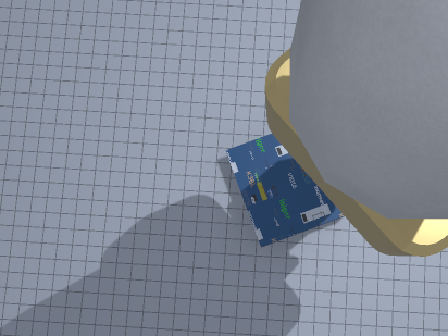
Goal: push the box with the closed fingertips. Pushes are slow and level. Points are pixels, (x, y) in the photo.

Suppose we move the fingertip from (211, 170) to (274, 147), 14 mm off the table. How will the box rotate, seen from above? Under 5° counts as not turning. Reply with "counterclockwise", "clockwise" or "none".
clockwise
